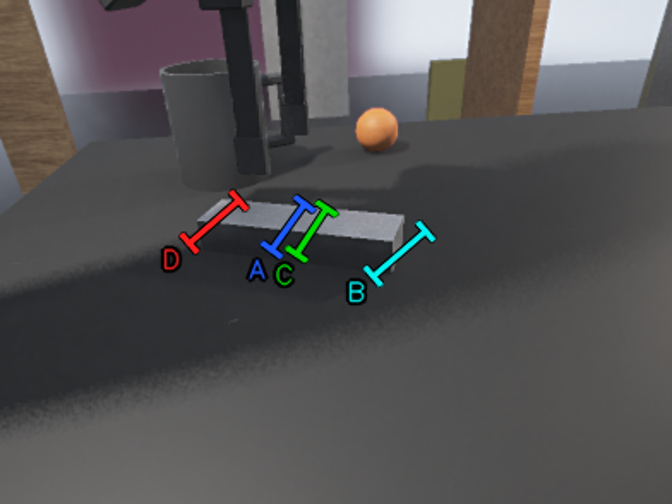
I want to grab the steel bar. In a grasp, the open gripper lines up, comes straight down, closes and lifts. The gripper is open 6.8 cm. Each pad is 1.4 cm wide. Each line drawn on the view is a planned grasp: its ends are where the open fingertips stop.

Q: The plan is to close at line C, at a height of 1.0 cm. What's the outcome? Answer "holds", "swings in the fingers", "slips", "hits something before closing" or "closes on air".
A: holds
